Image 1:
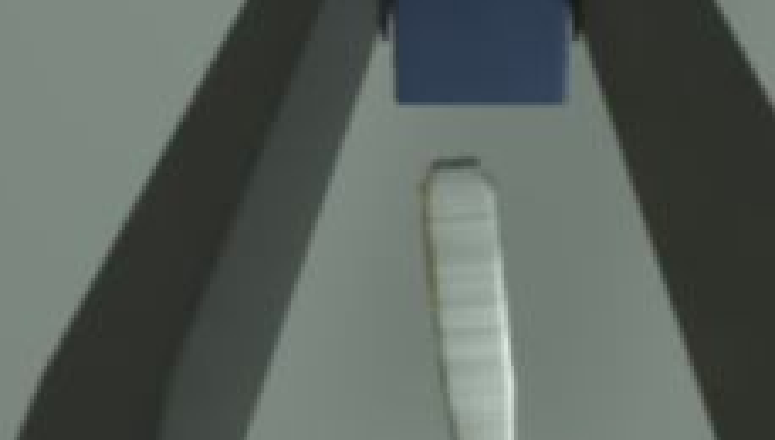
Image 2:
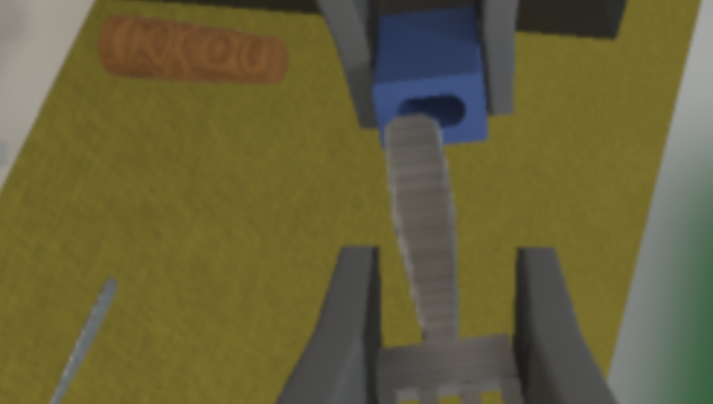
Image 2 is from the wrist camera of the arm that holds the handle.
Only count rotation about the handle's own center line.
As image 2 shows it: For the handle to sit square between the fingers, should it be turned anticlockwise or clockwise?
Clockwise
